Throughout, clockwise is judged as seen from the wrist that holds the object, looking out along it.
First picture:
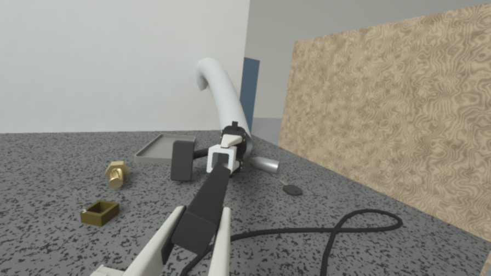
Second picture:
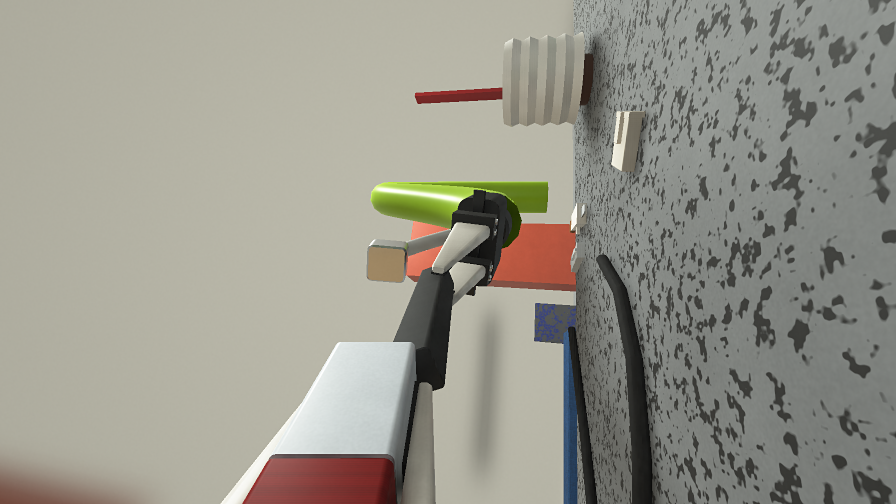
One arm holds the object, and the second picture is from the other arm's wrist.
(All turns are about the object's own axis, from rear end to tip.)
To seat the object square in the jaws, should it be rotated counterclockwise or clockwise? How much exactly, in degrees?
26 degrees counterclockwise

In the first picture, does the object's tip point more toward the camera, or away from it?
Away
